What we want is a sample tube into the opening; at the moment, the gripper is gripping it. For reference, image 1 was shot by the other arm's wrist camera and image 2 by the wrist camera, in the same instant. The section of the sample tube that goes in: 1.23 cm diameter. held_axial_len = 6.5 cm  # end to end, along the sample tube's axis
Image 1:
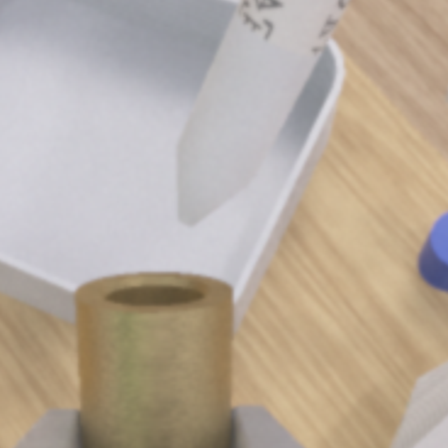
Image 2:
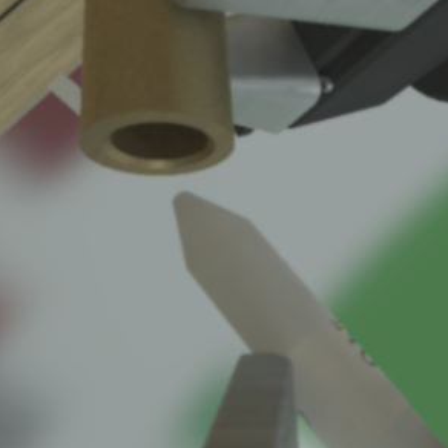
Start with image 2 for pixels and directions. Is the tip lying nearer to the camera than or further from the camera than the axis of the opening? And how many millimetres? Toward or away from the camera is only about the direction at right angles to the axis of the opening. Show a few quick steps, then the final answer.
Image 2: tip at (180, 197), opening at (160, 147)
Image 1: tip at (186, 219), opening at (154, 290)
Let g be the gap along the axis, d the offset away from image 2's camera, and s the offset to the right in image 2
s ≈ 2.9 mm
In image 2 it looks 8.2 mm out along the axis: 0.9 g + 0.44 d - 0.01 s = 8.2
In image 1 it looks 5.2 mm across the axis (right is positive): -0.93 d + 0.36 s = 5.2
Solving: g = 11.3 mm, d = -4.5 mm
Answer: Nearer, 4.5 mm
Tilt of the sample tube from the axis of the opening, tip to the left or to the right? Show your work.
Tip at (180, 197)
30 mm back along its center line: (296, 337)
If it were straight, that would be at (187, 390)
The difference has a component of 108.1 px to the right
At about 7.02 px/mm, that's 108.1 / 7.02 = 15.4 mm
Its back end leans asin(15.4 / 30) = 31° that way, so its tip points to the left
Answer: Left
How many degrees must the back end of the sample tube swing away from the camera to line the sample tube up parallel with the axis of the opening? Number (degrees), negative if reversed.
13
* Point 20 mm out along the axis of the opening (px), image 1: (152, 161)
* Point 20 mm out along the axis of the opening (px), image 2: (163, 257)
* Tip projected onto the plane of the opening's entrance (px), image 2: (178, 135)
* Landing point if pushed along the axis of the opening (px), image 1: (186, 291)
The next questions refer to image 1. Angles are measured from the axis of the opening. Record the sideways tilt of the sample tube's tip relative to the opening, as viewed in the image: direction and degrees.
Left, 22°
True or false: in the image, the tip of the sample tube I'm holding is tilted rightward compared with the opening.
False
